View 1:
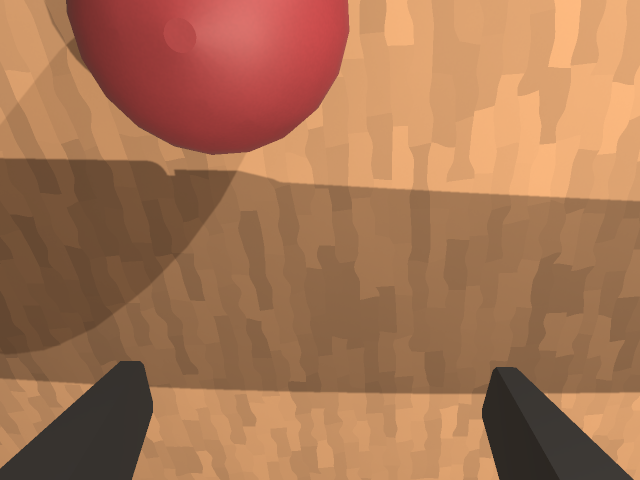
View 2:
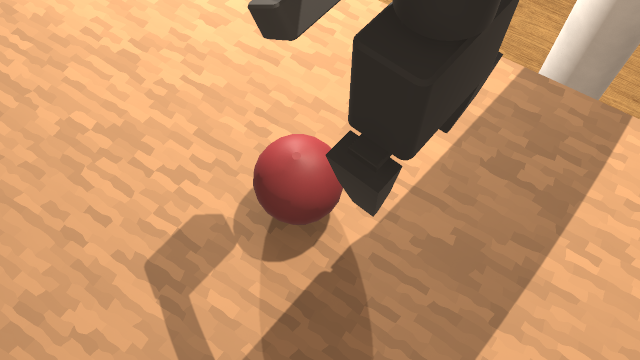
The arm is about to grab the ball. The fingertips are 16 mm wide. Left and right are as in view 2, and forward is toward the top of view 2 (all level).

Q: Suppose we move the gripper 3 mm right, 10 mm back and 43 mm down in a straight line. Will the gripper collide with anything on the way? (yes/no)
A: no
